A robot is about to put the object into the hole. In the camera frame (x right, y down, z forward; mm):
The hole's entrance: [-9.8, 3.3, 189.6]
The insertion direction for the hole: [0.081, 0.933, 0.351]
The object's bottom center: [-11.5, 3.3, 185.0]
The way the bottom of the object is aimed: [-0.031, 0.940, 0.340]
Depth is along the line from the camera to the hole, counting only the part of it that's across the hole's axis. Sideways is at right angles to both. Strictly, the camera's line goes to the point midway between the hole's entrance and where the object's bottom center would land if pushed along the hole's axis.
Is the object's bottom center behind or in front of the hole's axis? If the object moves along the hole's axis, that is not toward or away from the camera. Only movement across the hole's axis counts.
in front
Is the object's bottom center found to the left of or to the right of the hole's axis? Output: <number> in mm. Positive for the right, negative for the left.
-2
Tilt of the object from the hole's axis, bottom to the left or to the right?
left
